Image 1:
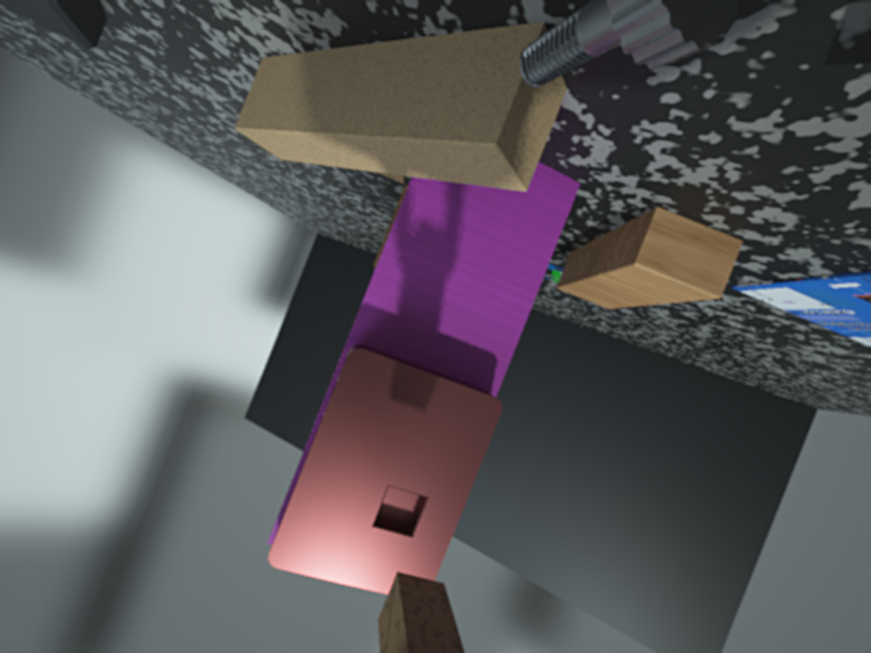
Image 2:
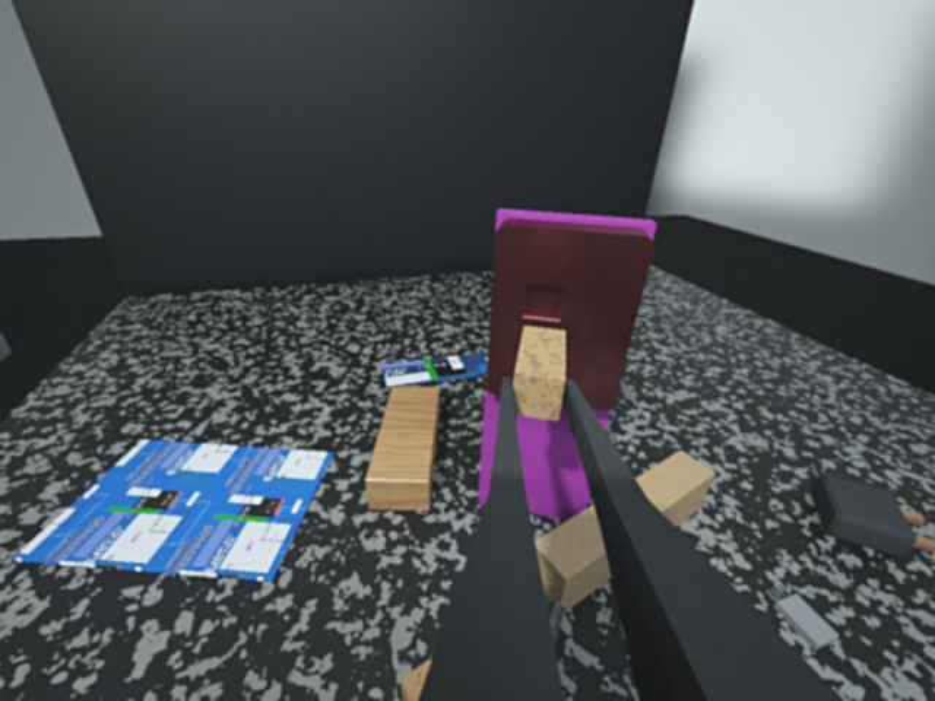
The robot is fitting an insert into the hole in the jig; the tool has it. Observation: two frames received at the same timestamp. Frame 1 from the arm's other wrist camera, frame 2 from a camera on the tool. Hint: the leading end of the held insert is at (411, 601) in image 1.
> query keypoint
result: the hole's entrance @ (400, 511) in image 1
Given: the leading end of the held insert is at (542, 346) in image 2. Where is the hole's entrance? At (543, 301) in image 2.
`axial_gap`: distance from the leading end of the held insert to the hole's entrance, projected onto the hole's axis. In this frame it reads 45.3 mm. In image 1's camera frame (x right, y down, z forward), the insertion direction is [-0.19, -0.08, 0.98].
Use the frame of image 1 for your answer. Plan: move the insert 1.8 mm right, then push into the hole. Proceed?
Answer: Yes. It's already straight, so go ahead.
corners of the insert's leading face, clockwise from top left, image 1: (397, 571), (444, 583), (425, 630), (377, 619)
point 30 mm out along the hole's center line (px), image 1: (410, 562)
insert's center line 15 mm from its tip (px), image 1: (419, 648)
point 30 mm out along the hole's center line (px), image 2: (540, 330)
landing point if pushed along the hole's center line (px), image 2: (547, 300)
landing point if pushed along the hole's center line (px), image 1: (396, 513)
